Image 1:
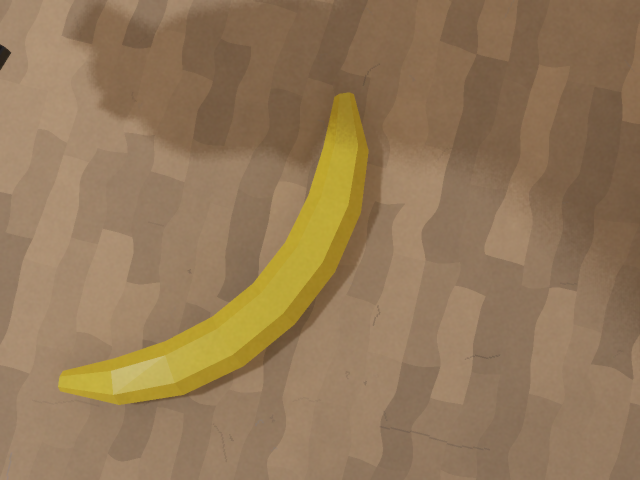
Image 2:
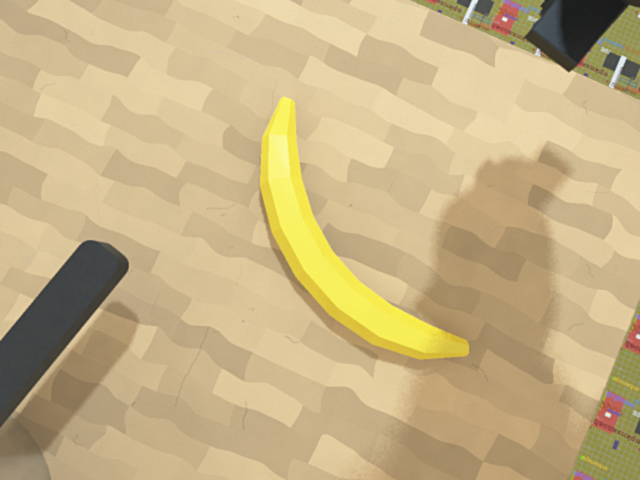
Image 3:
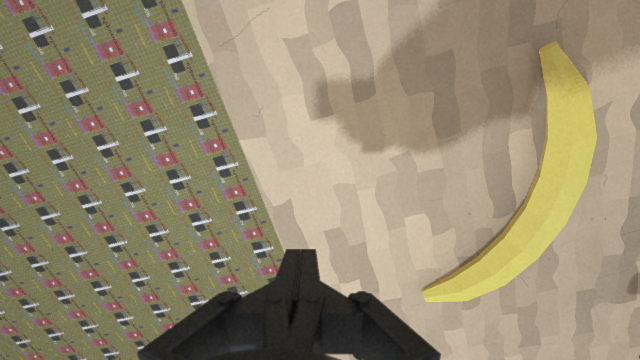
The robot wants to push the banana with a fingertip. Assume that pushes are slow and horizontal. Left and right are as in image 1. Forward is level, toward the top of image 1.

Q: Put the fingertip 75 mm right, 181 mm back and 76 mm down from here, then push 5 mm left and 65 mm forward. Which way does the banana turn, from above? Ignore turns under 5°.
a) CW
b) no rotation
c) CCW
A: a
